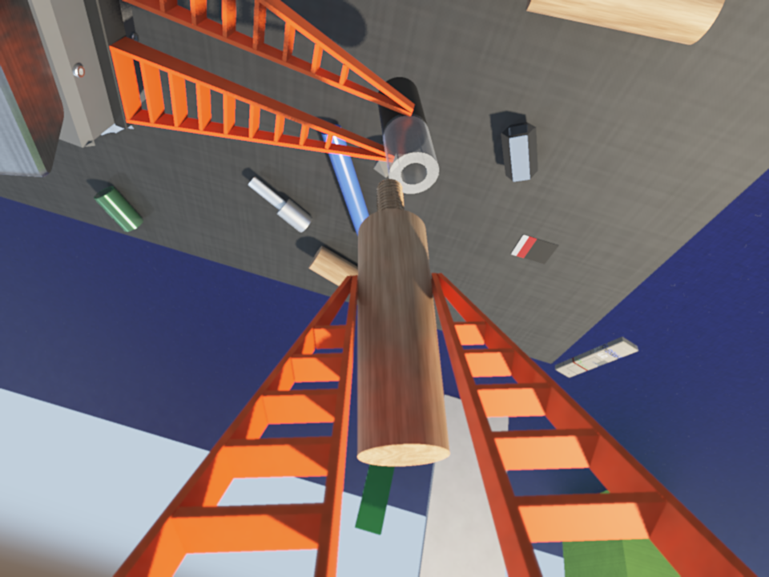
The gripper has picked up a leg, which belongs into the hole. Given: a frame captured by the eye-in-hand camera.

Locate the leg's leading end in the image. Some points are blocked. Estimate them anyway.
(389, 188)

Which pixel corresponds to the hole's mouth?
(413, 174)

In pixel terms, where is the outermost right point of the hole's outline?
(427, 171)

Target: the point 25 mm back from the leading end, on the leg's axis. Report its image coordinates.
(392, 236)

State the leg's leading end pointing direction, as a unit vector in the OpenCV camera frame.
[-0.03, -0.82, 0.58]

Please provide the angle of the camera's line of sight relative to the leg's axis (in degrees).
40

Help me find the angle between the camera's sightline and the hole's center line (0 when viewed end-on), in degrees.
40

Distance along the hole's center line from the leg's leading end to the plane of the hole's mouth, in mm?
8.1 mm

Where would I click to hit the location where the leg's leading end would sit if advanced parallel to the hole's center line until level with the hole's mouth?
(387, 174)

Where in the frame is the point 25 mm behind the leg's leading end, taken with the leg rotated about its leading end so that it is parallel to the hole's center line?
(396, 236)

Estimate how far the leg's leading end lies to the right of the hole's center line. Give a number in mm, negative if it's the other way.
-10.3

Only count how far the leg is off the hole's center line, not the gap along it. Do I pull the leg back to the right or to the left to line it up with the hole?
right

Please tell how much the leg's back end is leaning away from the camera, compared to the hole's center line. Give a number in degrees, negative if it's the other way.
-1

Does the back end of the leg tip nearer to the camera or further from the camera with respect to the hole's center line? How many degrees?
1 degree nearer

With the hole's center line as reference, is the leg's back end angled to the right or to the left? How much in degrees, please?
4 degrees left

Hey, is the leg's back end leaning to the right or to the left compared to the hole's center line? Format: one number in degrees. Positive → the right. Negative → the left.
-4

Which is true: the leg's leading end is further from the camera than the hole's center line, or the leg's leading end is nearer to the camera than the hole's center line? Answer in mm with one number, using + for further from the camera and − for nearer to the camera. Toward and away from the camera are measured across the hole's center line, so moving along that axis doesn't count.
-2.4

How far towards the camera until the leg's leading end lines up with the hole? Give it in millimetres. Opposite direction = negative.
-2.4
